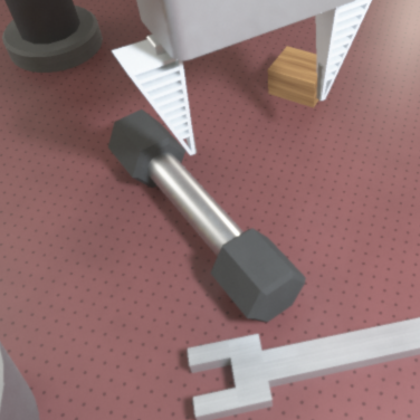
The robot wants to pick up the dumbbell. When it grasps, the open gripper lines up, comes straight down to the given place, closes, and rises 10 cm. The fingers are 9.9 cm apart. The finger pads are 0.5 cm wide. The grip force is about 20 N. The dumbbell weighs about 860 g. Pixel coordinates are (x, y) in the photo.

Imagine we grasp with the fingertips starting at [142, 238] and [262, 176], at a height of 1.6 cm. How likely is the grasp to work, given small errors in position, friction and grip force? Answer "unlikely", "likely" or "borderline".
likely
